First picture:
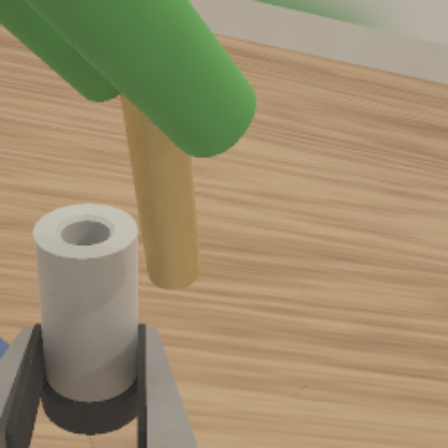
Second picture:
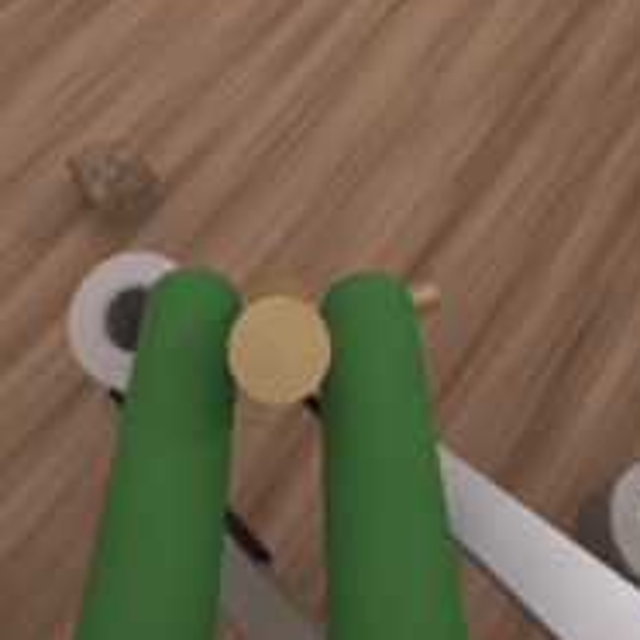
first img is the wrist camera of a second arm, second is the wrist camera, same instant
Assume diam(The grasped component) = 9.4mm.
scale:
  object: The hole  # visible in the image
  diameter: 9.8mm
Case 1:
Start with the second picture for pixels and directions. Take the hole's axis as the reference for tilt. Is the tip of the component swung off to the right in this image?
No.
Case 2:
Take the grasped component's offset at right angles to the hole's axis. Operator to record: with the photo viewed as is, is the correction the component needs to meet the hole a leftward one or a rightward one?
Leftward
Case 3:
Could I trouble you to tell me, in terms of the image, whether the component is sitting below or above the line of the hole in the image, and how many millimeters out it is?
Above, 1.3 mm
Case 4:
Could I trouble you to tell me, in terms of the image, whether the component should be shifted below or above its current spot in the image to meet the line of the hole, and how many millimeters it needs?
Below, 1.3 mm
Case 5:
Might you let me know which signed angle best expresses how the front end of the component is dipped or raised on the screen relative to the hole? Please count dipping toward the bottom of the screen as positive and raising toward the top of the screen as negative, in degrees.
-12.7°
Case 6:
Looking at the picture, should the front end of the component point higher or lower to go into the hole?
lower
